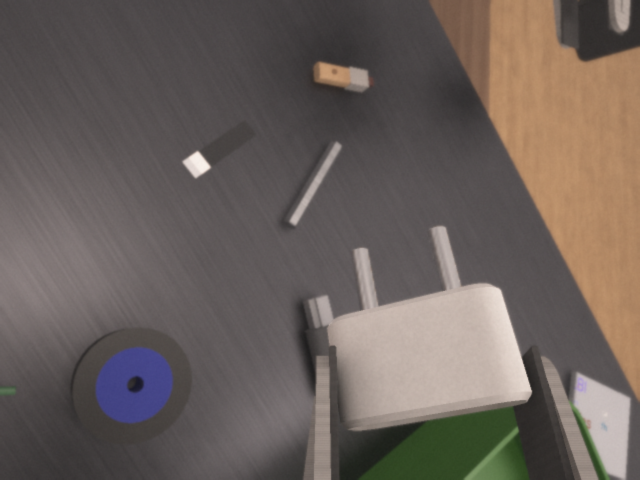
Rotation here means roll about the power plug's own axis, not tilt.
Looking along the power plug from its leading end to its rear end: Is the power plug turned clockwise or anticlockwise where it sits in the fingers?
clockwise

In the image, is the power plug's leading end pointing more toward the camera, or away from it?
away

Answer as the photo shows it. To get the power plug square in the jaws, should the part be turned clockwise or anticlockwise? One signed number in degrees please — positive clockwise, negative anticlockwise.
+22
